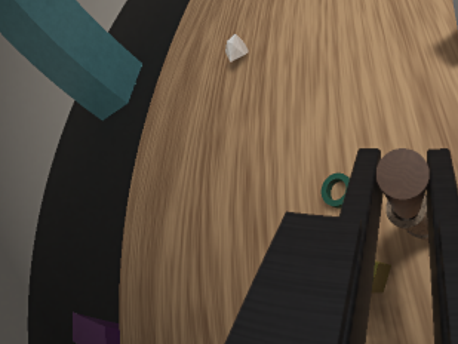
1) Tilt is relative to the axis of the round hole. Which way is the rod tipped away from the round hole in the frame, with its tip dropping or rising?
rising
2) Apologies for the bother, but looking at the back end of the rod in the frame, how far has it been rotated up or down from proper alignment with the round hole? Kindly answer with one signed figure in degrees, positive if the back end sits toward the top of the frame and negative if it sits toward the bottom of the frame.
-7°
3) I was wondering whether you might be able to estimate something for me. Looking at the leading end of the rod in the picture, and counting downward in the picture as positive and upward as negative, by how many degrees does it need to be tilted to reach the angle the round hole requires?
+7°
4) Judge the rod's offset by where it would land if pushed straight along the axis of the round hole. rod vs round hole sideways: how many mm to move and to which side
4 mm, left
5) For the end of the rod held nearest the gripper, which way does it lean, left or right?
right
